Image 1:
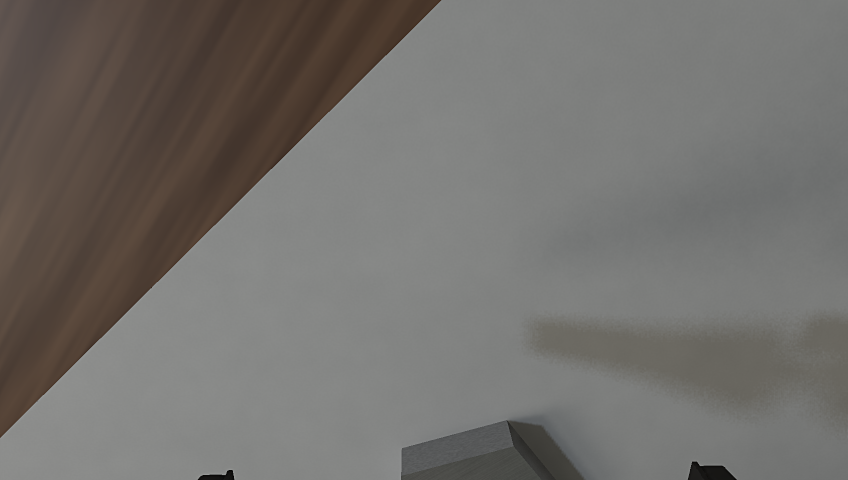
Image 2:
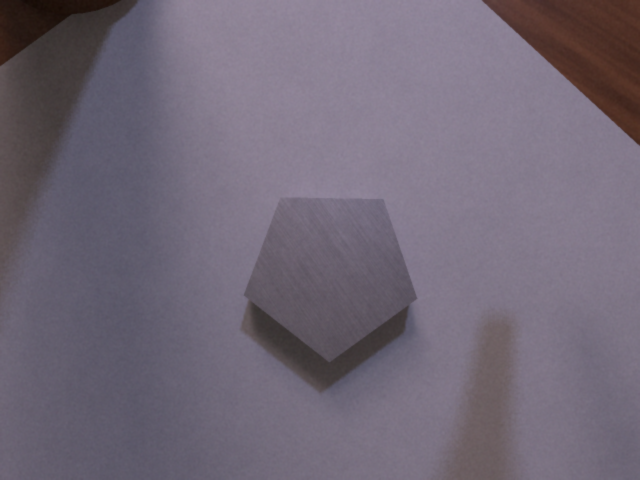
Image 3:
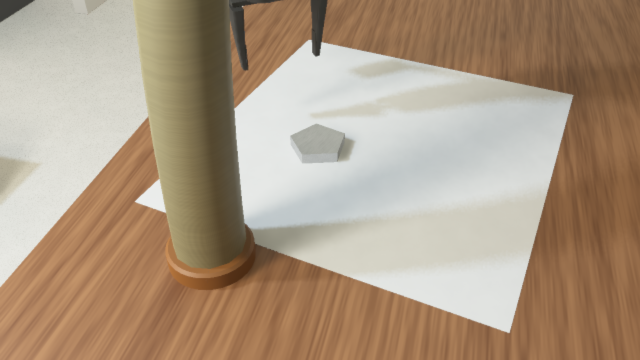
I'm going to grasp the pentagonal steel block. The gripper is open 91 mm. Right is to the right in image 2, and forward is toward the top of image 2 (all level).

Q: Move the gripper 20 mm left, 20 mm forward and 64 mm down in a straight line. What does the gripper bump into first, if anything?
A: Nothing
